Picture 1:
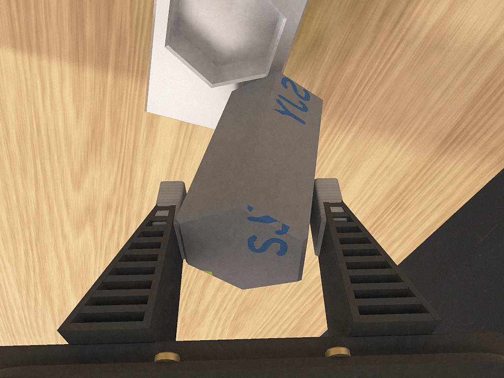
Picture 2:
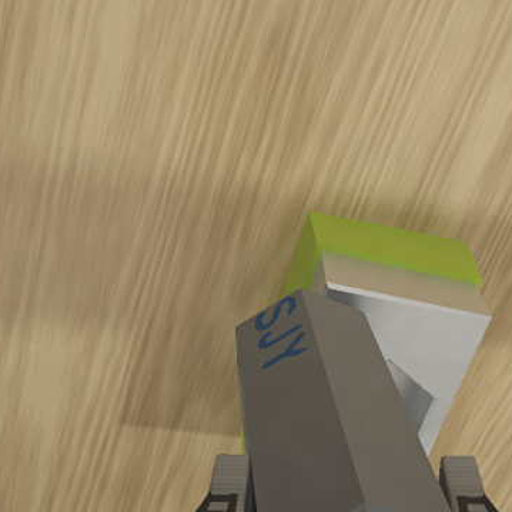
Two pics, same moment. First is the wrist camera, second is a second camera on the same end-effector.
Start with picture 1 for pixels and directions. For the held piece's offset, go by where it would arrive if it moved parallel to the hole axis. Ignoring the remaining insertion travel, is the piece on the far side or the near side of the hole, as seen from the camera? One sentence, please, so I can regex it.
It is on the far side.
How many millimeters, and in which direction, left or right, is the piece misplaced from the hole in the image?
23.4 mm, right
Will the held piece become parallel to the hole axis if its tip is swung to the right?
no
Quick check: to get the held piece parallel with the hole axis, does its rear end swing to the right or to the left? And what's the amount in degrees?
right, 7 degrees
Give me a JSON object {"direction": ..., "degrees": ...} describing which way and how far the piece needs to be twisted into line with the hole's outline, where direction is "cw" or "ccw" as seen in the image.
{"direction": "cw", "degrees": 16}
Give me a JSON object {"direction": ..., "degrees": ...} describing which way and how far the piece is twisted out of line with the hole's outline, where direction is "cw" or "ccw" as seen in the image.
{"direction": "ccw", "degrees": 16}
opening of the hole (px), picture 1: [223, 33]
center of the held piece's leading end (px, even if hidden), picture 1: [276, 116]
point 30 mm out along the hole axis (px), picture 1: [212, 75]
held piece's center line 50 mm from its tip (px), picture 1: [253, 206]
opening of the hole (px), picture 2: [365, 417]
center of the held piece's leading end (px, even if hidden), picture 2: [300, 346]
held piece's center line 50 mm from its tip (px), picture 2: [340, 501]
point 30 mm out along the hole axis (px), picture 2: [380, 502]
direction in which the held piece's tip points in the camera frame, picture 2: [-0.21, -0.39, 0.90]
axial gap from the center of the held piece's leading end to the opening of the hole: 4.5 mm
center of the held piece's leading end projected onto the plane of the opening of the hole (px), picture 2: [299, 336]
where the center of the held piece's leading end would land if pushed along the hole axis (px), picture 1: [276, 109]
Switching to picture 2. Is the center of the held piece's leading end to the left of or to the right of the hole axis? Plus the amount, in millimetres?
left, 16.3 mm
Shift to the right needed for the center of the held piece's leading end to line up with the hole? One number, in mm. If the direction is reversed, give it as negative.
16.3
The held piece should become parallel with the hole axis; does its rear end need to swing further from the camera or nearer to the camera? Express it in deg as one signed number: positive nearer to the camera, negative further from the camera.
1
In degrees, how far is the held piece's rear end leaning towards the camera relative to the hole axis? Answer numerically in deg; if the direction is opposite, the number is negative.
-1
